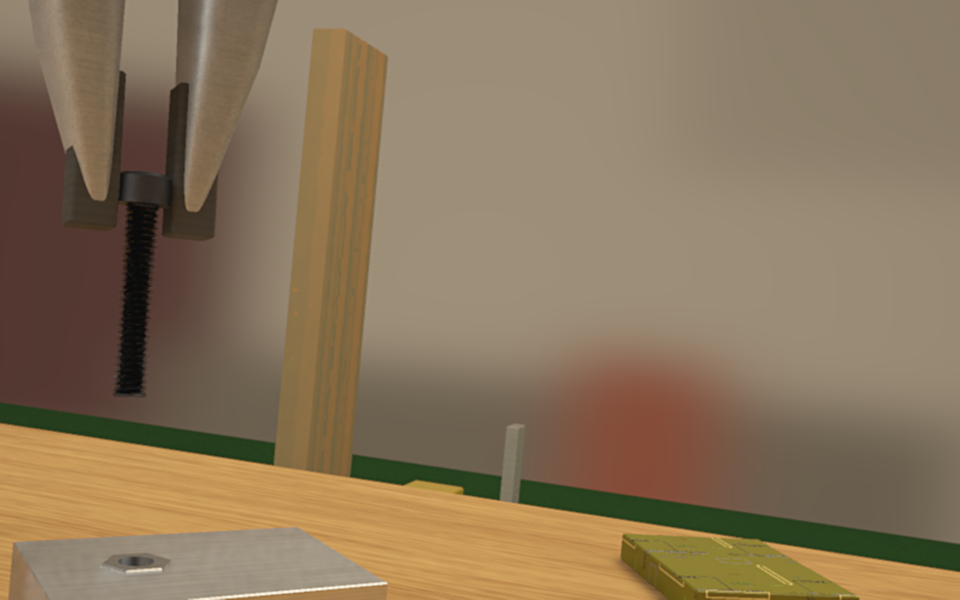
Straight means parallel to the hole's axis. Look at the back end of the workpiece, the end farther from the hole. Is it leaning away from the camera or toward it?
Away
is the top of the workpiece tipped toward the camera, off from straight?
no
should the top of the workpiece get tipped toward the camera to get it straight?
yes
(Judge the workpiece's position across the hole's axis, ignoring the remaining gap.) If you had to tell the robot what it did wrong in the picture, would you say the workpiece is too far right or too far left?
I'd say it's too far left.
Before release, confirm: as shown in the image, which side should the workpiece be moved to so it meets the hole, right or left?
Right
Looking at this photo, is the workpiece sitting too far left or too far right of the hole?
It's sitting too far left.
